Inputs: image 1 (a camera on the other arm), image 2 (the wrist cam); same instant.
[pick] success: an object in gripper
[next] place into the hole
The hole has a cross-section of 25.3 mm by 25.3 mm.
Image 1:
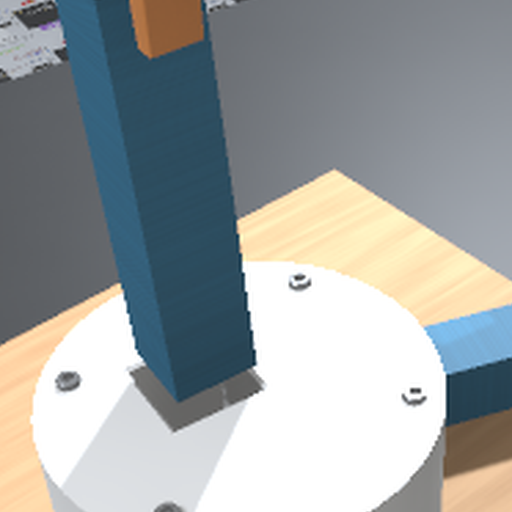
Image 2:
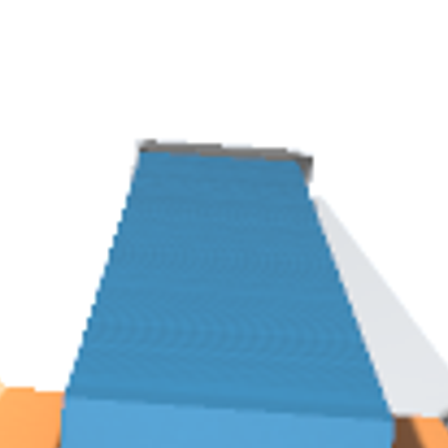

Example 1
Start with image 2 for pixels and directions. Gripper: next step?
Shift the object 1.1 mm right and 1.5 mm down in the image. Then slide it straight in.
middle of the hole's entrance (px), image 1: [195, 378]
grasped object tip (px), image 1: [196, 358]
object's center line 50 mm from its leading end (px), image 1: [165, 195]
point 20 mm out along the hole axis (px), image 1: [187, 317]
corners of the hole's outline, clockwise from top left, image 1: [127, 369], [215, 331], [265, 387], [174, 429]
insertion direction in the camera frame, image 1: [0.03, 0.73, 0.69]
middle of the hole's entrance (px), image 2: [221, 238]
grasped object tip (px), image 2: [213, 233]
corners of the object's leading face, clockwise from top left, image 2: [140, 151], [298, 162], [286, 315], [131, 304]
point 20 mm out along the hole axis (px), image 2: [223, 265]
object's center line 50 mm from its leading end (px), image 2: [214, 333]
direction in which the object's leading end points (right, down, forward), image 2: [0.04, -0.13, 0.99]
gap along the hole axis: 5.0 mm
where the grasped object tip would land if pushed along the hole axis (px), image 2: [213, 227]
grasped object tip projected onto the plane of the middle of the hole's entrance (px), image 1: [198, 373]
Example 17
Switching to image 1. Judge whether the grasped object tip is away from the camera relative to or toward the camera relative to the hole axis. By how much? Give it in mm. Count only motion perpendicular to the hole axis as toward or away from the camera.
away, 1.7 mm
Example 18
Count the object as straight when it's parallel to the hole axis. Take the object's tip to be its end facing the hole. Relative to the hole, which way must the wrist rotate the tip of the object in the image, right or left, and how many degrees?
Left, 2 degrees
